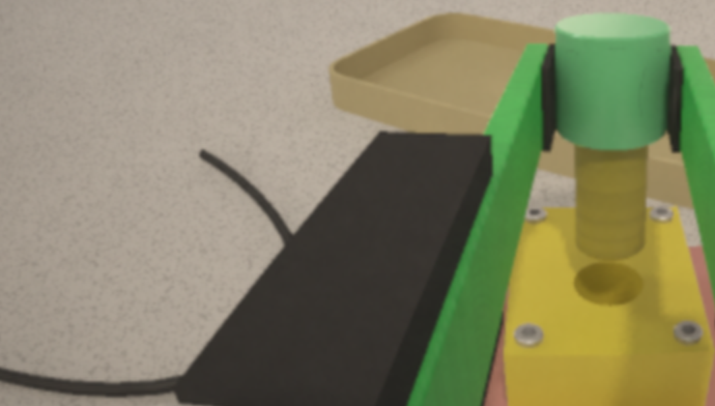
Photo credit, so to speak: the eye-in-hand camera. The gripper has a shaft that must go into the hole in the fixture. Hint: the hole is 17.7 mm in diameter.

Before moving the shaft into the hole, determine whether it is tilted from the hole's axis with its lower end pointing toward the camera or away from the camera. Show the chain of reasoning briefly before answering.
Lower end at [610, 244]
50 mm back along its center line: [612, 44]
If it were straight, that would be at [618, 52]
The difference has a component of 9.0 px away from the camera
At about 1.65 px/mm, that's 9.0 / 1.65 = 5.5 mm
Its top leans asin(5.5 / 50) = 6° that way, so its lower end points toward the camera
Final answer: toward
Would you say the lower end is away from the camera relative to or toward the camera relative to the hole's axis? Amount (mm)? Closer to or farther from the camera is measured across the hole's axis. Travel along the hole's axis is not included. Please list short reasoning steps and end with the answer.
Lower end at [610, 244], hole at [608, 283]
Gap along the axis ≈ 12.1 mm
Pushed straight in, it lands at [608, 282]
Its miss has a component of 0.6 px away from the camera
Scale that way ≈ 2.5 px/mm
Offset = 0.6 / 2.5 = 0.2 mm
Final answer: 0.2 mm away
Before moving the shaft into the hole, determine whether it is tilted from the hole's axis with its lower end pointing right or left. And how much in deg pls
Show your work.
Lower end at [610, 244]
50 mm back along its center line: [612, 44]
If it were straight, that would be at [618, 52]
The difference has a component of 6.5 px left
At about 4.66 px/mm, that's 6.5 / 4.66 = 1.4 mm
Its top leans asin(1.4 / 50) = 2° that way, so its lower end points right
Final answer: 2° right
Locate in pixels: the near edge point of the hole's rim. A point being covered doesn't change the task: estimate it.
[607, 305]
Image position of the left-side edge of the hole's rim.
[573, 281]
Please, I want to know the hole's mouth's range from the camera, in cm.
17.9 cm
